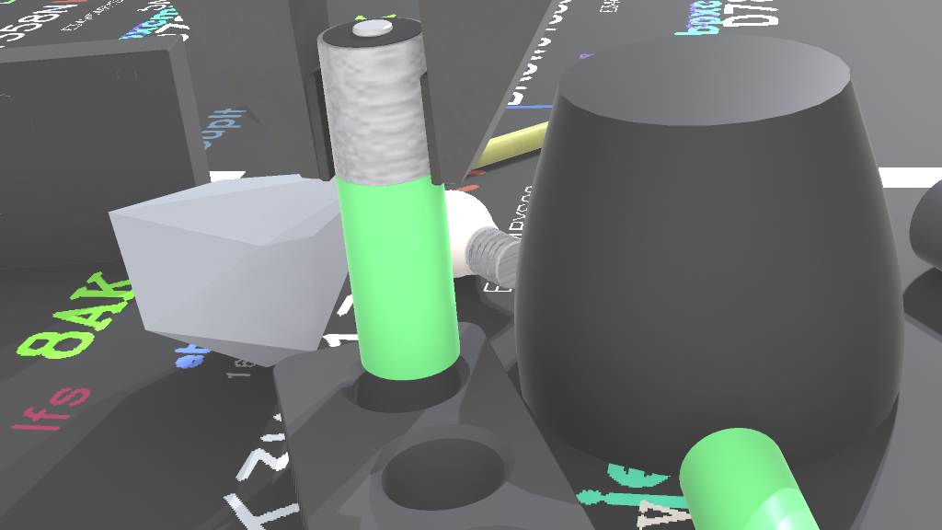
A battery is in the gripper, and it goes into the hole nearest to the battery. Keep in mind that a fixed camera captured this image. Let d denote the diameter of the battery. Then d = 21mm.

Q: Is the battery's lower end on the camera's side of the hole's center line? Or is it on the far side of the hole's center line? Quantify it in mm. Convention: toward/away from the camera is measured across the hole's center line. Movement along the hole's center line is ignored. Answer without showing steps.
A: Far side, 4 mm

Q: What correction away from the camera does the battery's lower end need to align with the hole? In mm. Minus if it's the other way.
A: -4

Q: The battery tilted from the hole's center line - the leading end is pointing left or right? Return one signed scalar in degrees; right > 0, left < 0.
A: -1

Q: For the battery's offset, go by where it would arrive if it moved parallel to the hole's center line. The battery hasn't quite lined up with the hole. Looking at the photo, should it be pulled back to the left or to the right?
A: It should be pulled back to the left.

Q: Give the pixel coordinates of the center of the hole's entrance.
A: (405, 377)

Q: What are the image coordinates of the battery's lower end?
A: (410, 355)

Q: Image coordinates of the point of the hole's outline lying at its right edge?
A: (460, 369)

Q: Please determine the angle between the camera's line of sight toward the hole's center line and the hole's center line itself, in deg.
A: 59 degrees

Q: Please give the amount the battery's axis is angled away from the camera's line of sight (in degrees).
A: 60 degrees

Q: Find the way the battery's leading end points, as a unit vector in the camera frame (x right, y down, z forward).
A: [0.08, 0.89, 0.44]

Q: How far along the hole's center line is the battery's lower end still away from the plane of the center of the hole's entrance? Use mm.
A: 3 mm

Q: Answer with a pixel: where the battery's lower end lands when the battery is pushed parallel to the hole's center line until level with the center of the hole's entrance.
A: (412, 367)

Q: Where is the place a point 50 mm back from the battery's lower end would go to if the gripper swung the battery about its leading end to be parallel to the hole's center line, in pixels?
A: (382, 132)
